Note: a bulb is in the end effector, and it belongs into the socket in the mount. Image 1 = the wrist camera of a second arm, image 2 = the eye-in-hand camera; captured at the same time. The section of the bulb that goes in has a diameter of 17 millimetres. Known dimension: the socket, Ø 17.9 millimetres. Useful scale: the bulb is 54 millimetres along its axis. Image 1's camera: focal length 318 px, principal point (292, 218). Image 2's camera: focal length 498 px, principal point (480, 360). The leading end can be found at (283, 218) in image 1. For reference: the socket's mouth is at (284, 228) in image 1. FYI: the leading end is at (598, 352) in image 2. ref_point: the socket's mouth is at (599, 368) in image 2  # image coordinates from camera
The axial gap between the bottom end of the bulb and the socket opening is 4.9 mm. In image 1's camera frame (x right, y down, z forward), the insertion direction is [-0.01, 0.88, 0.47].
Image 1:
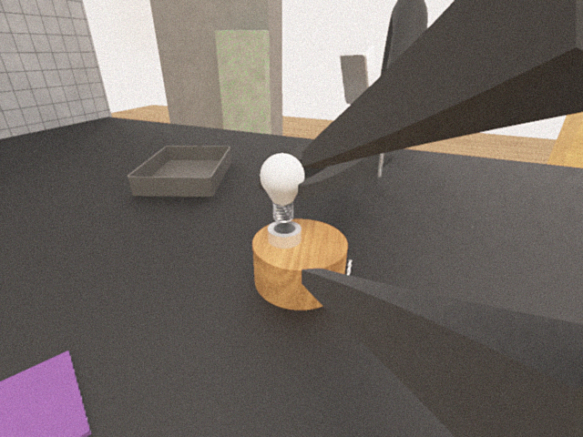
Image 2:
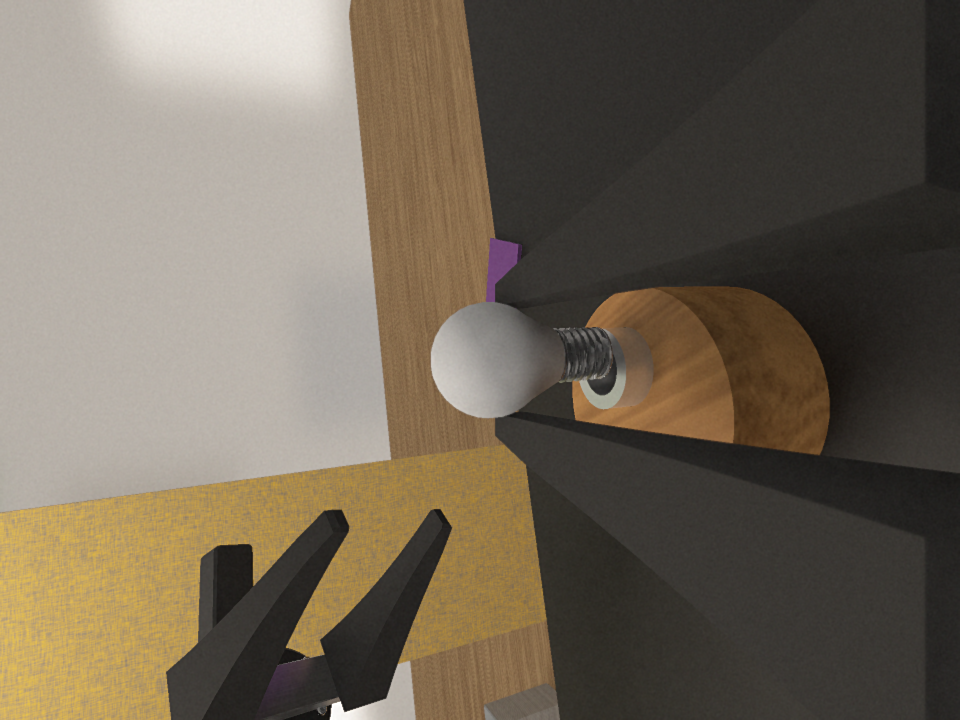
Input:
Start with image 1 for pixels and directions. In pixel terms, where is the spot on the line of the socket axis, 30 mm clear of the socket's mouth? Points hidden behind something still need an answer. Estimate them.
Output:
(284, 194)
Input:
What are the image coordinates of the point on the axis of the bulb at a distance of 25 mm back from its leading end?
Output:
(282, 190)
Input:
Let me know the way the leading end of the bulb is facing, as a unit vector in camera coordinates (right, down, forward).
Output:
[0.01, 0.86, 0.51]
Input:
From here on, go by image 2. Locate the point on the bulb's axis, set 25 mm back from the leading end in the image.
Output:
(527, 357)
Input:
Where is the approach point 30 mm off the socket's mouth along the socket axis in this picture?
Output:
(519, 375)
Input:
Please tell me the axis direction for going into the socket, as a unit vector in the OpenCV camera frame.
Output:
[0.92, -0.06, 0.38]
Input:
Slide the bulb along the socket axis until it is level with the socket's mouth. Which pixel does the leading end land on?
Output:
(611, 352)
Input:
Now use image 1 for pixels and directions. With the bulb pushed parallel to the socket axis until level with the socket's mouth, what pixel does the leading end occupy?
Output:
(283, 223)
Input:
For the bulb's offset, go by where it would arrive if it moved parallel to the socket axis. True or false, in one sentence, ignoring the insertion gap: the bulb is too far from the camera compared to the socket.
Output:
True, it is too far from the camera.
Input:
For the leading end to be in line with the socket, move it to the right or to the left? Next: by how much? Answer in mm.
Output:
1 mm right
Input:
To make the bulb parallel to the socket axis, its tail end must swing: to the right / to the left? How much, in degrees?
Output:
1° right
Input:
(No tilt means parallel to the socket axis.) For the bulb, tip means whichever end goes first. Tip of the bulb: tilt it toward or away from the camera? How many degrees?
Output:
Toward, 2°
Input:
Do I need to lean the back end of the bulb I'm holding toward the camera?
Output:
No.
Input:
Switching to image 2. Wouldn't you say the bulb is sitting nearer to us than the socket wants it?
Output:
Yes
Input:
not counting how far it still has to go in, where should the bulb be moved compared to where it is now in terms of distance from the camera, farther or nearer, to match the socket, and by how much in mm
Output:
farther, 7 mm
